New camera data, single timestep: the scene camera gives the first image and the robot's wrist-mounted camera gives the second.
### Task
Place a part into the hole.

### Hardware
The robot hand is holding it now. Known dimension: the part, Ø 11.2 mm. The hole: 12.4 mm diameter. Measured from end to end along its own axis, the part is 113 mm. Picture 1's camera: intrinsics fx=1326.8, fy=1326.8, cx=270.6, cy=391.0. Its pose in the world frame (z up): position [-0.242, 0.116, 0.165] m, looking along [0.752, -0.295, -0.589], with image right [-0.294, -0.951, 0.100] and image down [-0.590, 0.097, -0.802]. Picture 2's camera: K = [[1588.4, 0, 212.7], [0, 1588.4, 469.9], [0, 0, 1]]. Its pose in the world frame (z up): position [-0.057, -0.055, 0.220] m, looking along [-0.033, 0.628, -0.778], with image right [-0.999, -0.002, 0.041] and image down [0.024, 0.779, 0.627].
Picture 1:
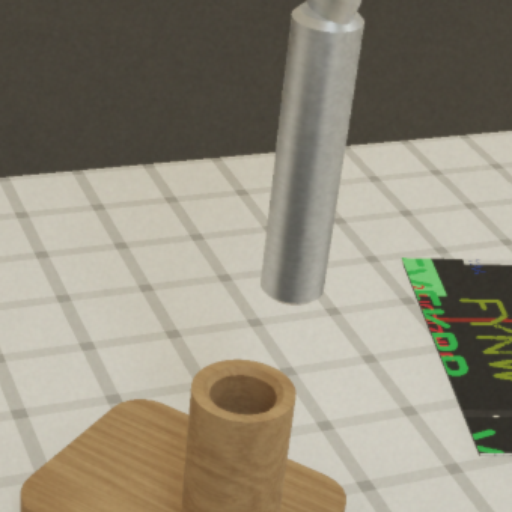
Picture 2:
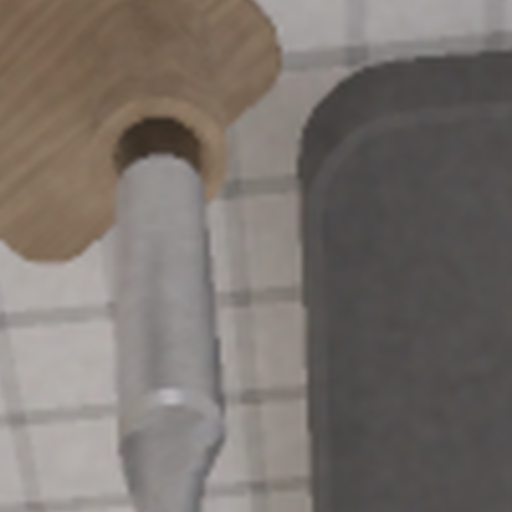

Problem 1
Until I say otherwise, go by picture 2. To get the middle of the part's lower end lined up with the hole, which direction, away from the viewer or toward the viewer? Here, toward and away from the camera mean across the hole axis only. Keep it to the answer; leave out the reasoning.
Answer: away
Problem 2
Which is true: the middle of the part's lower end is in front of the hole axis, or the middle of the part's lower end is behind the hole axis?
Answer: in front
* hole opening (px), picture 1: [243, 389]
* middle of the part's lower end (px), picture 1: [291, 291]
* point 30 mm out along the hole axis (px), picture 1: [259, 247]
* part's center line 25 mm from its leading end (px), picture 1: [308, 162]
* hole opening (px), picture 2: [158, 162]
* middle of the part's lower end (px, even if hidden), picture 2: [160, 191]
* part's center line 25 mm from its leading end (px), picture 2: [165, 300]
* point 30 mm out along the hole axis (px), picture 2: [162, 278]
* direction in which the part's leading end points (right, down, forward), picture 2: [-0.05, -0.63, 0.78]
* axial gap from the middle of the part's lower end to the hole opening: 0.0206 m
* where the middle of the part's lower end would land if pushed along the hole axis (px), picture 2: [157, 116]
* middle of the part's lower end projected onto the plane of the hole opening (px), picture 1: [279, 386]
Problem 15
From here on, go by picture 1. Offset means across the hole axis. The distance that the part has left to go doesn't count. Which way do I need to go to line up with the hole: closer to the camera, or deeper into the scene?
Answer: Closer to the camera.
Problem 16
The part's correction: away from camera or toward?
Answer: Toward the camera.
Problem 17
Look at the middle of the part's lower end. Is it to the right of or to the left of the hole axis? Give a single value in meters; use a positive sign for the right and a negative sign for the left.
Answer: +0.0064
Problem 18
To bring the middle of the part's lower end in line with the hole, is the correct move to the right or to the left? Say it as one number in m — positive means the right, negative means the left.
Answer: -0.0064
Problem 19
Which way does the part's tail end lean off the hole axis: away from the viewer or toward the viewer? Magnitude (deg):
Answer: 0 deg
